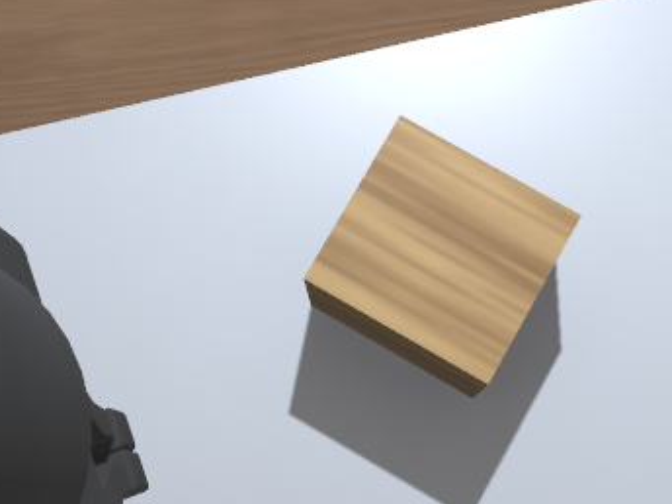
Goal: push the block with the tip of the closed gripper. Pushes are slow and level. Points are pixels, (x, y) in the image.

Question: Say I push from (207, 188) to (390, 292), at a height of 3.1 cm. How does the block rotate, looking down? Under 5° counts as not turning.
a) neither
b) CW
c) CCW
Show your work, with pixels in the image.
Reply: In the image, it goes mostly right.
The center of mass is at (438, 263).
The push's line passes below the center of mass.
Pushing right, below the center of mass, turns it counterclockwise.
Answer: c
